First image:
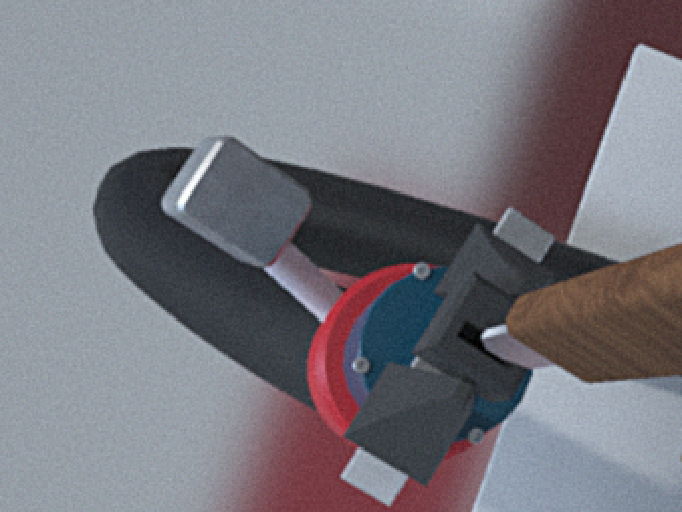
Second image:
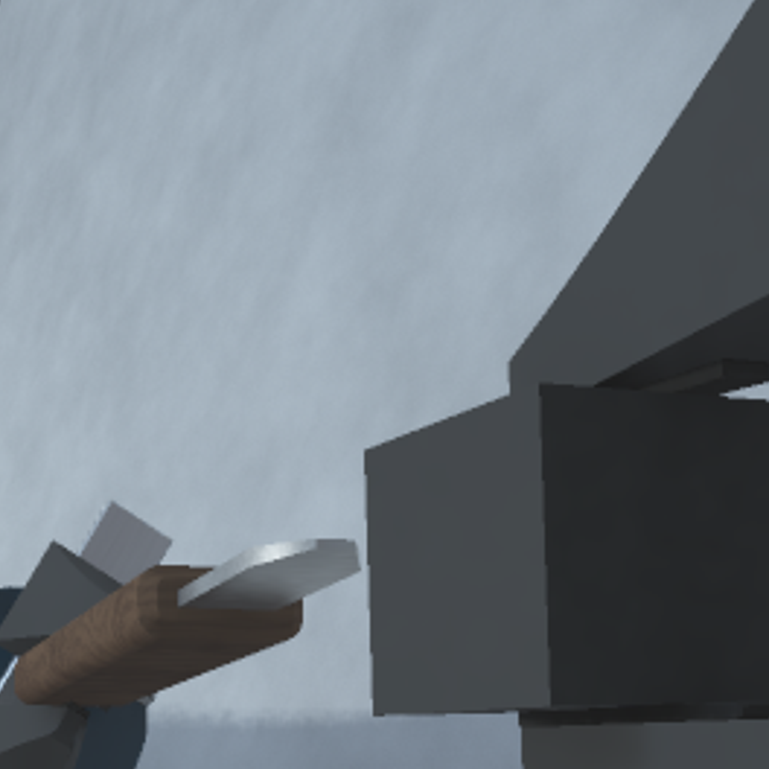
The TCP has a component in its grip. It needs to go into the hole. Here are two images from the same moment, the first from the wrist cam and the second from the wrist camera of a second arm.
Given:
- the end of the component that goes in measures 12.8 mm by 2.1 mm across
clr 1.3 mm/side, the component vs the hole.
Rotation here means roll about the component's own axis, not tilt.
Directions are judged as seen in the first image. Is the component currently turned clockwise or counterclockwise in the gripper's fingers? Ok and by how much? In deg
Clockwise, 31°
